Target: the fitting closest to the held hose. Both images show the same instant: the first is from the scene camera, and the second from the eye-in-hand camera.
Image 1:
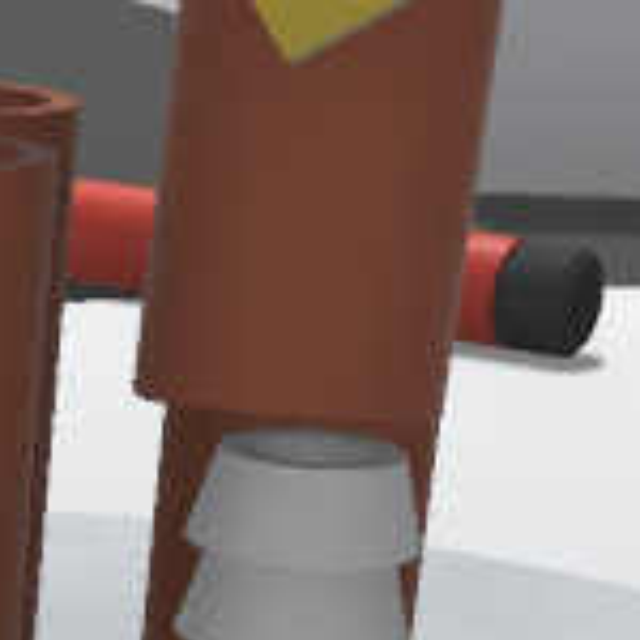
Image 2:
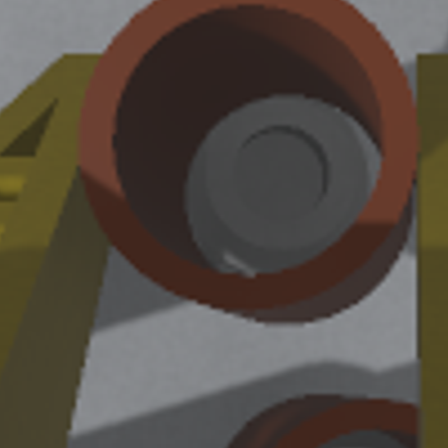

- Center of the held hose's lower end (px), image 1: [285, 408]
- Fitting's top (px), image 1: [312, 448]
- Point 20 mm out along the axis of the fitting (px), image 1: [352, 107]
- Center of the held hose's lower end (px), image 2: [287, 196]
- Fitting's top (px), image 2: [281, 173]
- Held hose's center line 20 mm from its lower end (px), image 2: [270, 171]
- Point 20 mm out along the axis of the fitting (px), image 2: [305, 145]
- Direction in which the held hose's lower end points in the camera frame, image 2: [0.00, 0.17, 0.99]
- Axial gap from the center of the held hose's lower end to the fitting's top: 2.3 mm
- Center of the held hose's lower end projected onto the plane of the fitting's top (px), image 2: [284, 199]
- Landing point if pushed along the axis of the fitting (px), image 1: [281, 446]
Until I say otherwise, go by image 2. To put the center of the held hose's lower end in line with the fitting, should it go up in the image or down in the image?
Up
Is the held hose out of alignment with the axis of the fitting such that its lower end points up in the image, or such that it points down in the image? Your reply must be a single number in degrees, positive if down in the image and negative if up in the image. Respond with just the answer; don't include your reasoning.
0
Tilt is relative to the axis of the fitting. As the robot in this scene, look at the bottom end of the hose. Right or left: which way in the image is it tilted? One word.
right
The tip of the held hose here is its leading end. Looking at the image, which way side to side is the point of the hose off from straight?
Right
